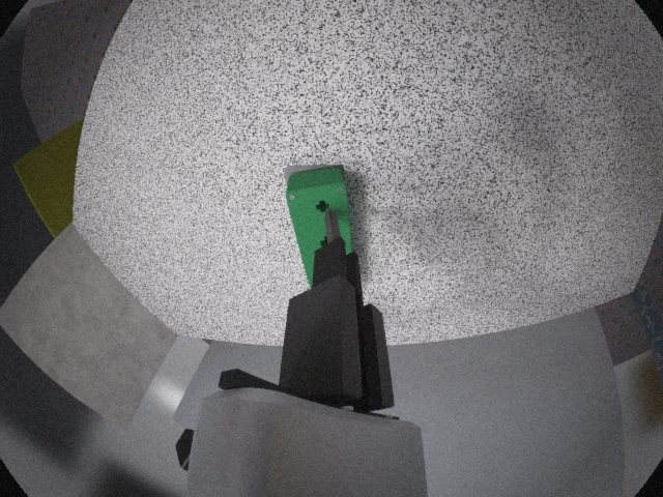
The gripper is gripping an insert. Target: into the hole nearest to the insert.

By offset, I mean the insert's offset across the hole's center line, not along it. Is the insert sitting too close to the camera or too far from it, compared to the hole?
Too far
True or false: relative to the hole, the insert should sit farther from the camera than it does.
False
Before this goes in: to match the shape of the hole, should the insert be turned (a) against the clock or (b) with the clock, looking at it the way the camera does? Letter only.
b
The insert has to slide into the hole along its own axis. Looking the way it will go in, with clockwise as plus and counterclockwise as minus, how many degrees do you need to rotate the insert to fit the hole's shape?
+30.4°
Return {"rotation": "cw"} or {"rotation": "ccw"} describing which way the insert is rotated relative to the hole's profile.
{"rotation": "ccw"}
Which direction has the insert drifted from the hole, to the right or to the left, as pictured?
It has drifted to the right.
